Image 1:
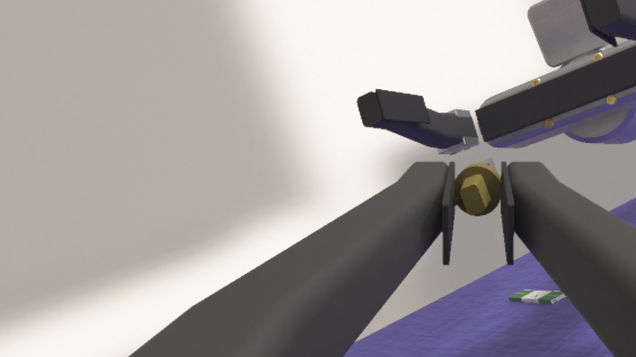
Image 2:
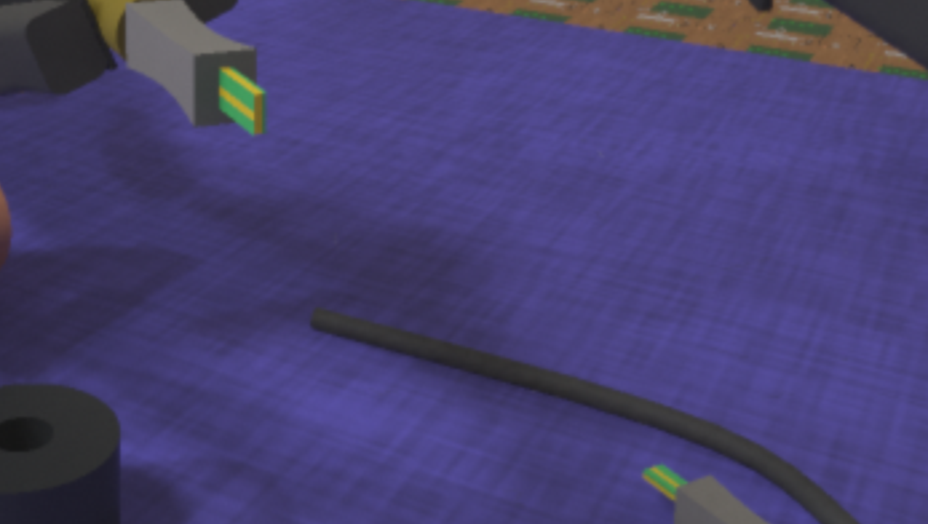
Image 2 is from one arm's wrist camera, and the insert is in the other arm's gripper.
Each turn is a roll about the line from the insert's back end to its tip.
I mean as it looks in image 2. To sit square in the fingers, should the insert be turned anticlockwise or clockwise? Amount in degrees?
anticlockwise, 21 degrees
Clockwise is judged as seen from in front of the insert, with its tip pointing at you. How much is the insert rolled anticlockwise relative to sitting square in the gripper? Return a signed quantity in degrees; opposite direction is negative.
-21
